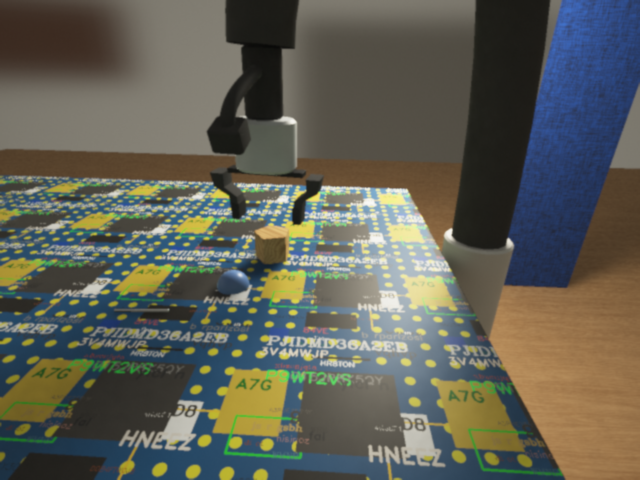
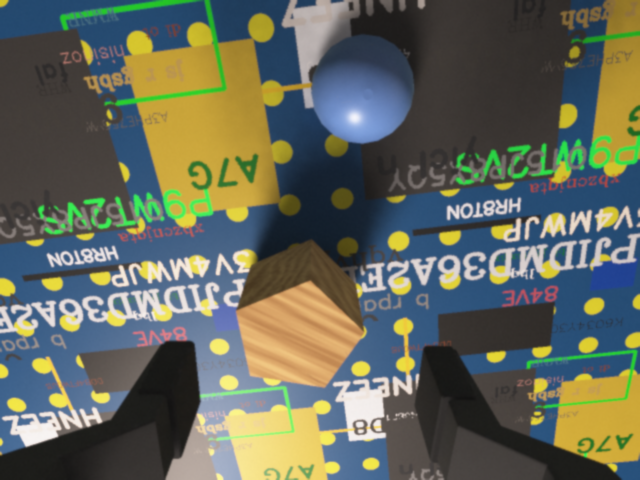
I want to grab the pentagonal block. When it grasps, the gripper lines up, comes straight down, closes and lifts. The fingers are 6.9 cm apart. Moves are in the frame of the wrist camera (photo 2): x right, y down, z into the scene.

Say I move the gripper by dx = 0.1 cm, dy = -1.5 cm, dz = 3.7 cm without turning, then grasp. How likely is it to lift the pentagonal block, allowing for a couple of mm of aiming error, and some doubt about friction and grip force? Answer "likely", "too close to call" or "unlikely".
likely

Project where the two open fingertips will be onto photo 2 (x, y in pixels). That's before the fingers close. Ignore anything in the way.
(227, 305) and (398, 309)

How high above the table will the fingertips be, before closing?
1.4 cm
